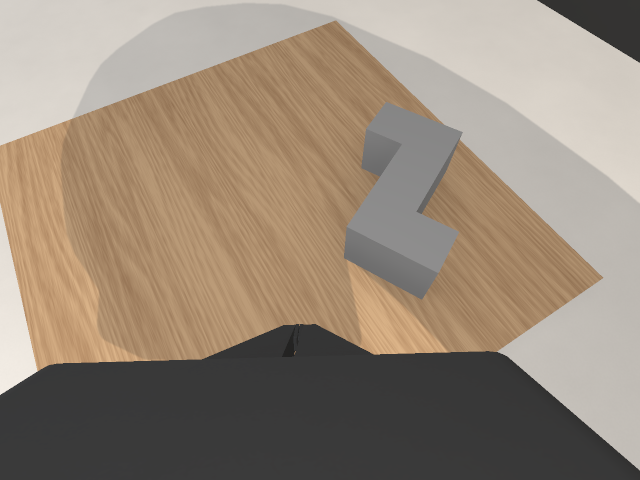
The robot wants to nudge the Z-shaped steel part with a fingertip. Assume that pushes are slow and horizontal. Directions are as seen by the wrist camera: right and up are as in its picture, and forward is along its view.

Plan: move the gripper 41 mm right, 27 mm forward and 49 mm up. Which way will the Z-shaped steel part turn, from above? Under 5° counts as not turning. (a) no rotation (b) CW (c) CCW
a
